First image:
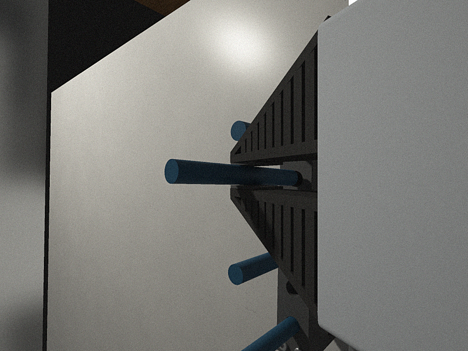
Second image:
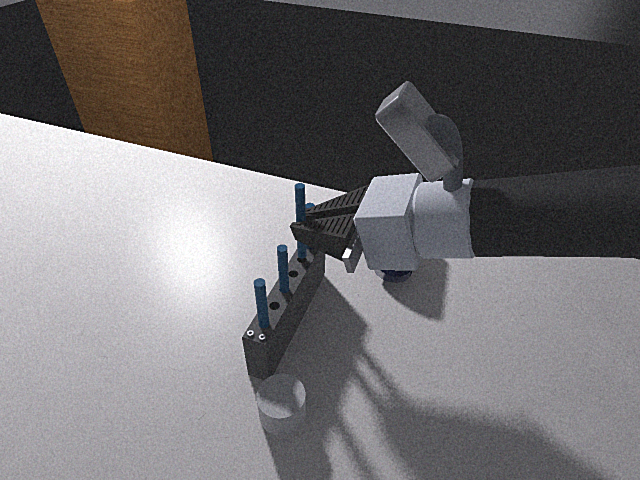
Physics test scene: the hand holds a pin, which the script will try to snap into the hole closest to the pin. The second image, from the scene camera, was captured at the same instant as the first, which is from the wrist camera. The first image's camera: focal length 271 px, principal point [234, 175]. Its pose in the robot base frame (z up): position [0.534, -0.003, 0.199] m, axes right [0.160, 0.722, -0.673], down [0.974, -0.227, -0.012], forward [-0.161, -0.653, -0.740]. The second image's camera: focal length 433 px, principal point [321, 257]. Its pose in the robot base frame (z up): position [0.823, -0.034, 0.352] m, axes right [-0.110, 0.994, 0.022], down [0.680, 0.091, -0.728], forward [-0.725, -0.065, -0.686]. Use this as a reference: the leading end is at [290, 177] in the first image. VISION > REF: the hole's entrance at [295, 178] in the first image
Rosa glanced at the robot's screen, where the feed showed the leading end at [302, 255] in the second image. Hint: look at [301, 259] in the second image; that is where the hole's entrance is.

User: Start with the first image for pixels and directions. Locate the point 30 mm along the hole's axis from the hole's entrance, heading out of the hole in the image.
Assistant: [265, 178]
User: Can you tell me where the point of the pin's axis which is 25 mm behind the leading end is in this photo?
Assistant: [264, 176]
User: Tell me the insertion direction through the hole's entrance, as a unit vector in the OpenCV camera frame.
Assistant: [0.67, 0.01, 0.74]
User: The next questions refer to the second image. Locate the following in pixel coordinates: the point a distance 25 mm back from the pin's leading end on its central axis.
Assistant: [301, 235]
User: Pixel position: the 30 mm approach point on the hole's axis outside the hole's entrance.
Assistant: [301, 236]
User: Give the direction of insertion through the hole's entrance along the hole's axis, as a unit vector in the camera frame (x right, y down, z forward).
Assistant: [-0.02, 0.73, 0.69]
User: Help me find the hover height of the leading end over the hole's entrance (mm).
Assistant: 5
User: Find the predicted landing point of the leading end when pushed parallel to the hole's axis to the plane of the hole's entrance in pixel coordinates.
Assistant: [302, 259]
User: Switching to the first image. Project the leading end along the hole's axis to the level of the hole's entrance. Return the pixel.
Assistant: [295, 177]
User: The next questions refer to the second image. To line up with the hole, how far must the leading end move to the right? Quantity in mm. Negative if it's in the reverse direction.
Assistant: 0
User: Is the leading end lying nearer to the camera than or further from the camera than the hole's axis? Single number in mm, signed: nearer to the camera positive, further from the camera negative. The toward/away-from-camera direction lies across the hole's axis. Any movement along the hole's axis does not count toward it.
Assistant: -1
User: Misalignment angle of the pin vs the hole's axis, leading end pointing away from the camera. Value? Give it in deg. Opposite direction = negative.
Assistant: -2
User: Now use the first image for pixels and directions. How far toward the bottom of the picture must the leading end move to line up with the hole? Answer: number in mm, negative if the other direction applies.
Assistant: 1
